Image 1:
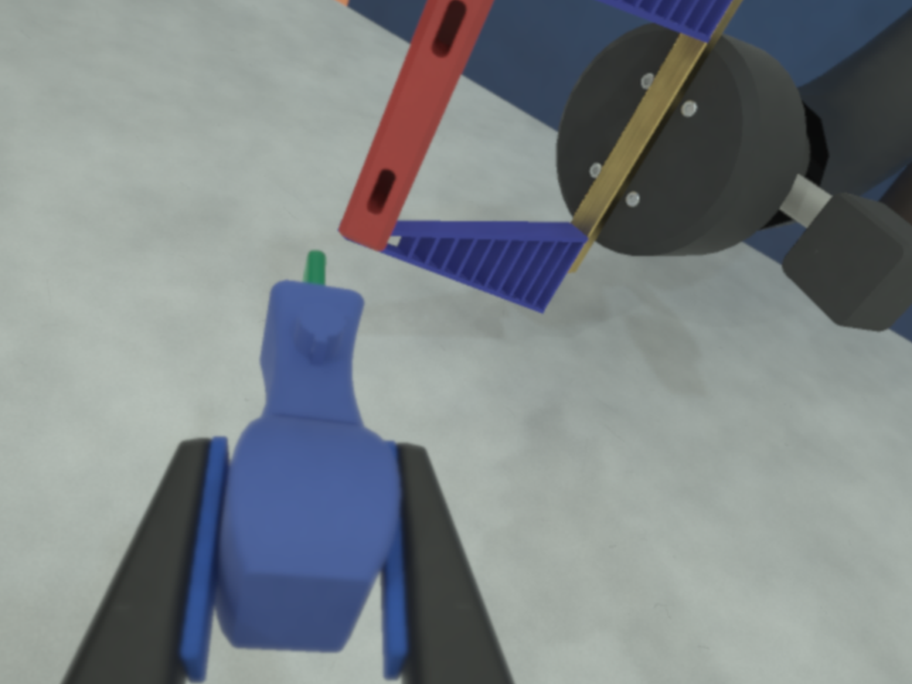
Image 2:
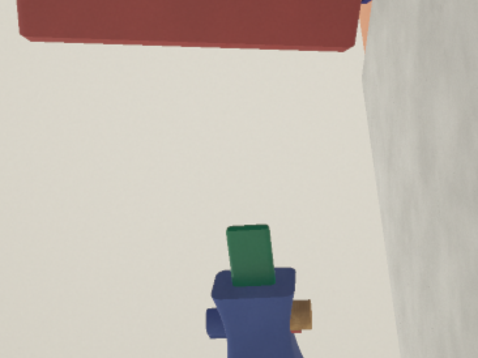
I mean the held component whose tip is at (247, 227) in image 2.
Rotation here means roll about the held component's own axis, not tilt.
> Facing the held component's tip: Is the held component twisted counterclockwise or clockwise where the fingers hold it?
Counterclockwise
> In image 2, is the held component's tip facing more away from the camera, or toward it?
Toward
